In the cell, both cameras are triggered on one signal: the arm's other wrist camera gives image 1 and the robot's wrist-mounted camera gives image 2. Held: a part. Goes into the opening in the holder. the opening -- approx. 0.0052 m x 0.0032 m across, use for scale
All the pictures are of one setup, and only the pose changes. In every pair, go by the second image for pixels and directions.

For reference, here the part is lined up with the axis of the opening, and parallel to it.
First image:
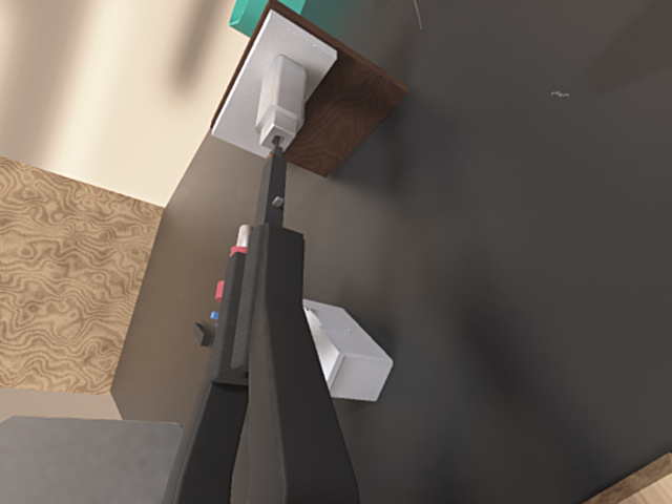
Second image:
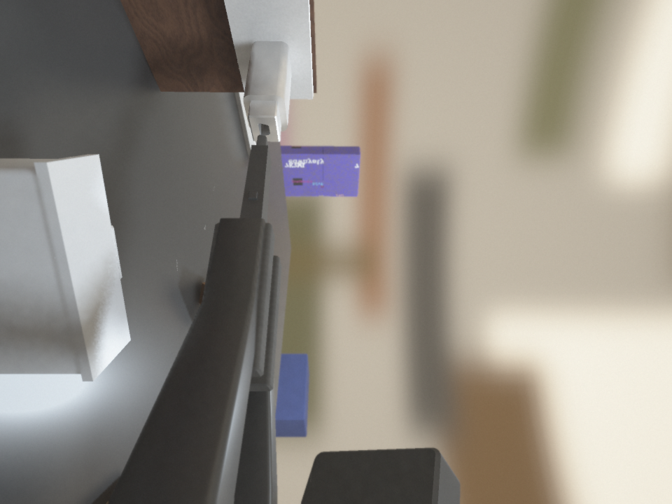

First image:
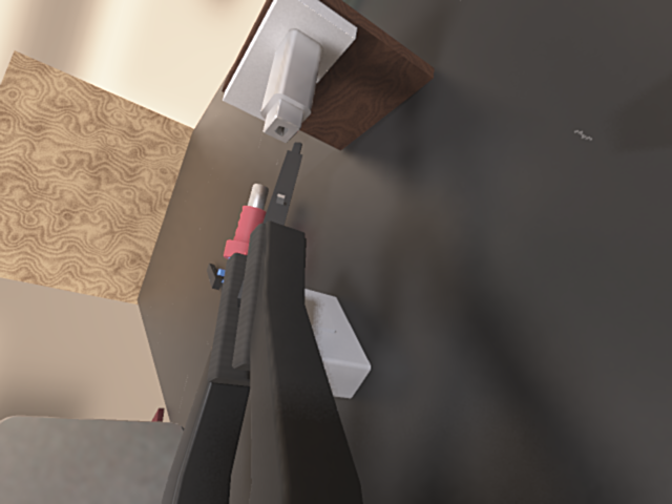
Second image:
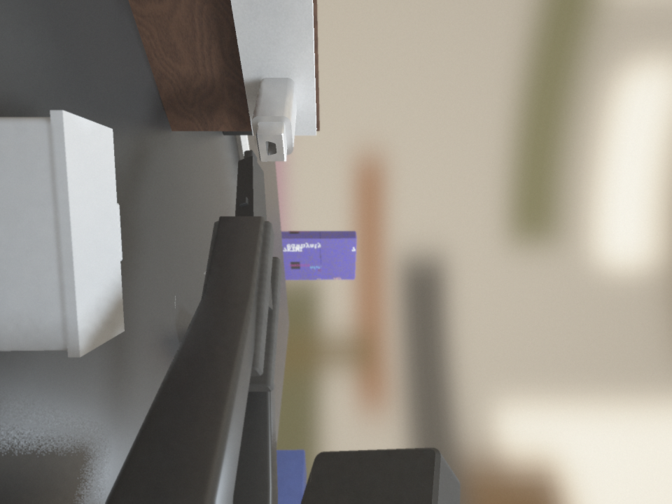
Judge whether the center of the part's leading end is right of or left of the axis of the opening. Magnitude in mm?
5.7 mm left

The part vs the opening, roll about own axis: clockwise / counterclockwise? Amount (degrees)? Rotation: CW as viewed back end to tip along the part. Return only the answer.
20 degrees counterclockwise

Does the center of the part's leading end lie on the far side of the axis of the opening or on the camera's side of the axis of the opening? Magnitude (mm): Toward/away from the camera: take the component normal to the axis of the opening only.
1.9 mm to the far side

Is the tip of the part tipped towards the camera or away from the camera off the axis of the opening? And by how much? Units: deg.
3 degrees towards

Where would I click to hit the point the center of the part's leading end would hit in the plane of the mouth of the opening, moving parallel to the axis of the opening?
x=252, y=149
